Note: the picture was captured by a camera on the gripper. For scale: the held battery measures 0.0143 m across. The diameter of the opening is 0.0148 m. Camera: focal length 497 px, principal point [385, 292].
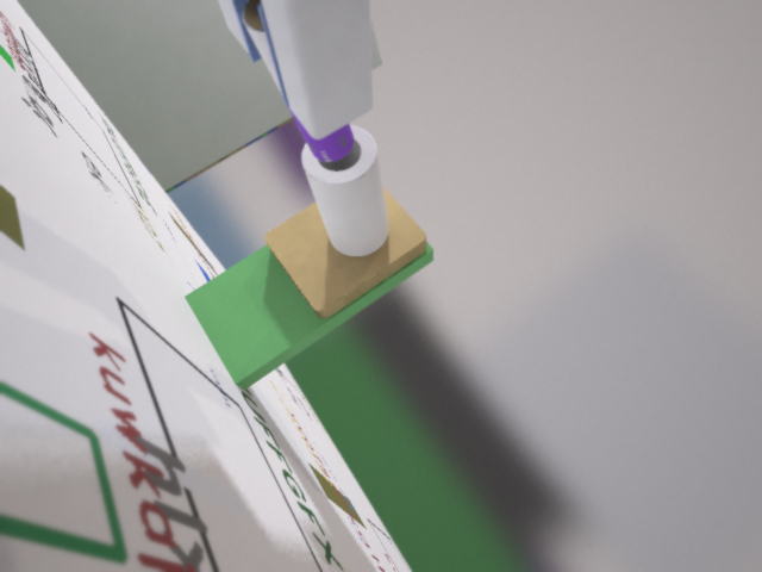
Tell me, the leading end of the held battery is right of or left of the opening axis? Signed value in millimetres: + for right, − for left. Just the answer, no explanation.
-1.3
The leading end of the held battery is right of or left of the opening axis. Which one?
Left
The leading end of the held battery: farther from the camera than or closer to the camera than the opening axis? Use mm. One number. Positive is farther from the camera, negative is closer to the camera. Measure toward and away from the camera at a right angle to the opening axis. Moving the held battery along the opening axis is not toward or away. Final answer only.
-0.5
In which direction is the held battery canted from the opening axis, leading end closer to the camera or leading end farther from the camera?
Farther
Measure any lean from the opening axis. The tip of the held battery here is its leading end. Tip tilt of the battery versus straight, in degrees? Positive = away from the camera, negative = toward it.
+4°
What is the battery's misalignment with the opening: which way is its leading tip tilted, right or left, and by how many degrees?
Right, 6 degrees
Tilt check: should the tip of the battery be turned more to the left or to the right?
left
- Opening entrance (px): [339, 153]
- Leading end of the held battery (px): [332, 143]
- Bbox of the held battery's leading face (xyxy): [310, 124, 354, 162]
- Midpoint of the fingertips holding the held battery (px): [298, 67]
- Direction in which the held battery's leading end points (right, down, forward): [0.17, 0.33, 0.93]
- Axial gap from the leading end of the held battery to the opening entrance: 5.8 mm
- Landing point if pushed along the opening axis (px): [335, 155]
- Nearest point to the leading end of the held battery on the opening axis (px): [336, 140]
